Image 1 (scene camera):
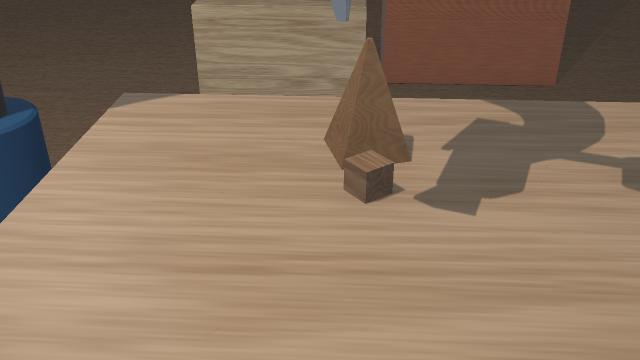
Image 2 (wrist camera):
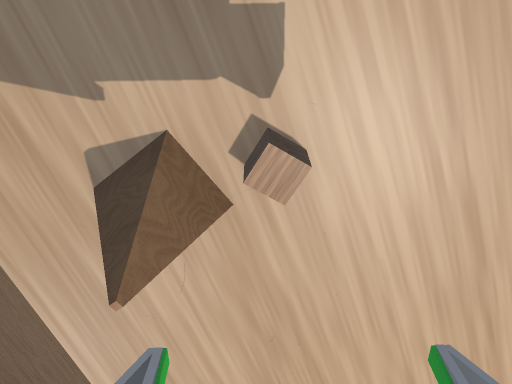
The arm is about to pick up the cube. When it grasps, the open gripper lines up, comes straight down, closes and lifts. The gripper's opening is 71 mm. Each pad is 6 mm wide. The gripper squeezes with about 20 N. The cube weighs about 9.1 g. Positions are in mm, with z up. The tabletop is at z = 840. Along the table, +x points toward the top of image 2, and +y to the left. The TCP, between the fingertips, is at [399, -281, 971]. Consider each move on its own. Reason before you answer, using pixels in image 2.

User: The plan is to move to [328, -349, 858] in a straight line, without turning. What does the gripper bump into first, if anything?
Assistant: Path of the gripper's tip: [298, 353] to [389, 290]
Height above the table: 131 mm to 18 mm
Nothing is in the way.
Answer: Nothing

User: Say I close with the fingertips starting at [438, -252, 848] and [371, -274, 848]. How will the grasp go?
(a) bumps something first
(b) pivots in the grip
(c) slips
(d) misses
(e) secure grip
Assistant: Open fingertips: [220, 101] and [264, 219]
Their height above the table: 8 mm
Way in: clear.
The fingers overlap it by 17 mm from their tips.
They meet a corner or a slope.
That's too steep for friction to hold.
Answer: c

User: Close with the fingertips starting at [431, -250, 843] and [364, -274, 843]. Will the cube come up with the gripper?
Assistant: Open fingertips: [218, 112] and [263, 224]
Their height above the table: 3 mm
Way in: clear.
The fingers overlap it by 22 mm from their tips.
They only catch its edge, so the first finger pushes it aside.
Answer: No
